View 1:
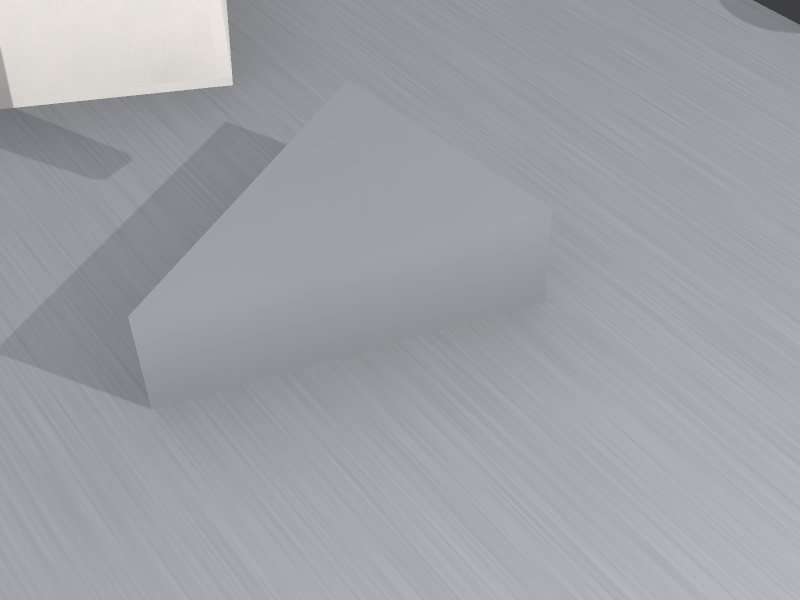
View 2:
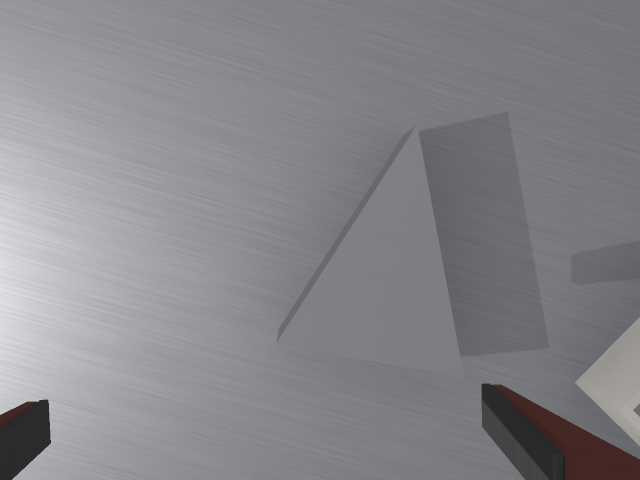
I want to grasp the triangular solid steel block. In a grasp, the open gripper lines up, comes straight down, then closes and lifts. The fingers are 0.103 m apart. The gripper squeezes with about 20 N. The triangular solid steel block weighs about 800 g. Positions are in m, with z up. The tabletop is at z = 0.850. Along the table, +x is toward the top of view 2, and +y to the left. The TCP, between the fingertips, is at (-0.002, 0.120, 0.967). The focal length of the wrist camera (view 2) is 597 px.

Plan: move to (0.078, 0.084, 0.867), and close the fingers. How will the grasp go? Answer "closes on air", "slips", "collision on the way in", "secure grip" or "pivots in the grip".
slips

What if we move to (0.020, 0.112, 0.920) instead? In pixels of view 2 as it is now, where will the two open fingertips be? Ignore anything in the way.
(136, 299) and (462, 288)

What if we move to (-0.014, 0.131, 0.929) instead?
(64, 416) and (406, 403)
